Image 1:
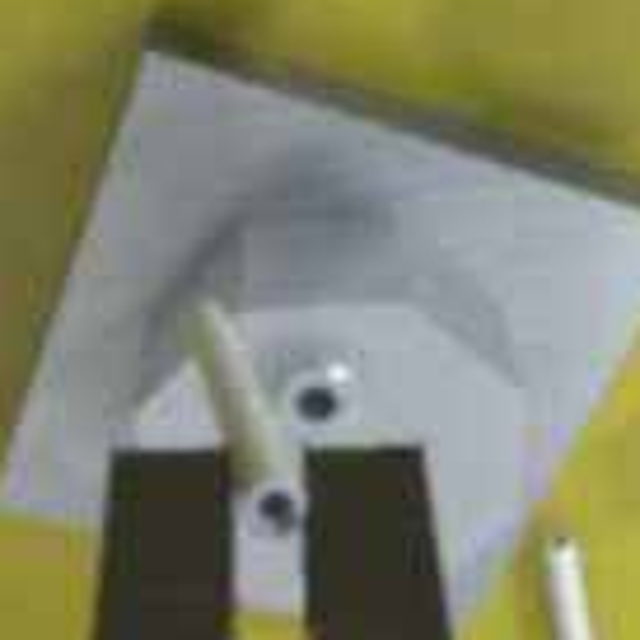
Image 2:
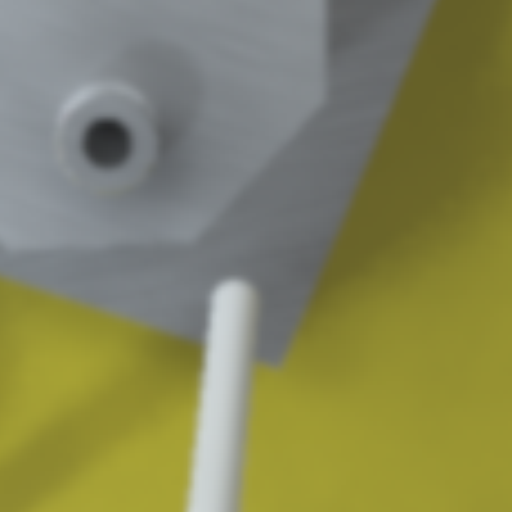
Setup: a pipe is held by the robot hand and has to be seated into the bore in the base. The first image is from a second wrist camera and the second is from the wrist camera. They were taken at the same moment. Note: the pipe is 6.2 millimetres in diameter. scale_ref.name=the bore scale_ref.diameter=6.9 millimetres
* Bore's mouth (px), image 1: (317, 404)
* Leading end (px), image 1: (203, 319)
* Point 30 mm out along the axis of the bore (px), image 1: (324, 525)
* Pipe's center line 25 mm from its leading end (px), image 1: (218, 357)
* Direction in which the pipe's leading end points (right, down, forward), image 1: [-0.11, -0.23, 0.97]
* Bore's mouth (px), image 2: (107, 143)
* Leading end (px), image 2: (236, 299)
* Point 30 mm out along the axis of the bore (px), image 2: (101, 220)
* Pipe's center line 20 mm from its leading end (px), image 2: (225, 405)
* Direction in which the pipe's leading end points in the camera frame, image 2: [0.09, -0.81, 0.58]
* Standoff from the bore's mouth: 5 mm
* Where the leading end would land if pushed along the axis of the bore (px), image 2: (234, 284)
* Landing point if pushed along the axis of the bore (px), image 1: (204, 299)

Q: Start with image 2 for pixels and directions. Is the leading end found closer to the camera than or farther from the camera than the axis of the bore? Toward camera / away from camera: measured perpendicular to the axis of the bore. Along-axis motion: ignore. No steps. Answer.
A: Farther

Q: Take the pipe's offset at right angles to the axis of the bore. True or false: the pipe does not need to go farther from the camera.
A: True

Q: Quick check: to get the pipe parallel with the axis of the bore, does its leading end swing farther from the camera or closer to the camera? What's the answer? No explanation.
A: Farther

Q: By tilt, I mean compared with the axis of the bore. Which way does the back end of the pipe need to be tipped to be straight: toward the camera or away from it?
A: The back end needs to be tipped toward the camera.

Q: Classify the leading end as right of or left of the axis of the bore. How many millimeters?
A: 17 mm right

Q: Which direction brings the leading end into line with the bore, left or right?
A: Left

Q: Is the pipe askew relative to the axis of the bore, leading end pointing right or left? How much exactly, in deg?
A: 6° right

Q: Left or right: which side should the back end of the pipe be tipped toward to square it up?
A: Right
